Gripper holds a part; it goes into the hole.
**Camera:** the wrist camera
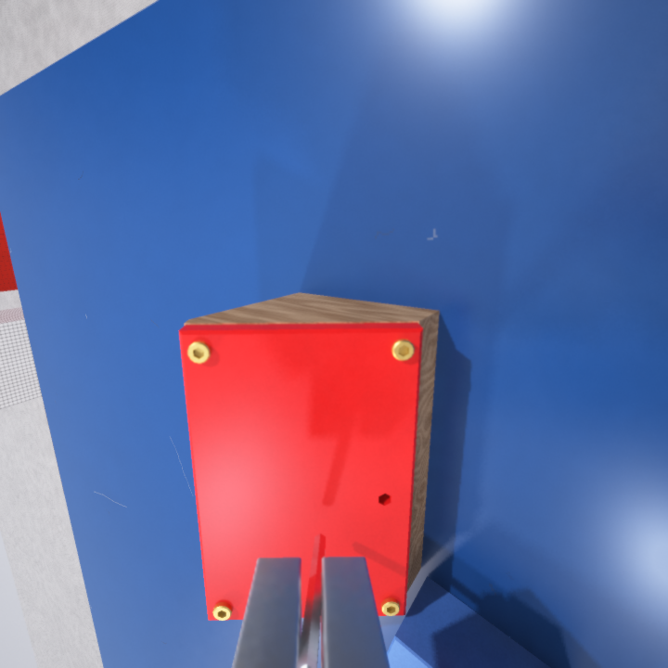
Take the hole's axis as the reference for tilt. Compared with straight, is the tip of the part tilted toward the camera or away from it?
The tip is tilted 22° away from the camera.
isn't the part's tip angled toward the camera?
no
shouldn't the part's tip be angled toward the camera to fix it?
yes
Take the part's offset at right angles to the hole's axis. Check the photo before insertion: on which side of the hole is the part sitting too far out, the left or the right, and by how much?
The left, 20.2 mm
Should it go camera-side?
Yes.
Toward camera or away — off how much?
4.5 mm away from the camera.
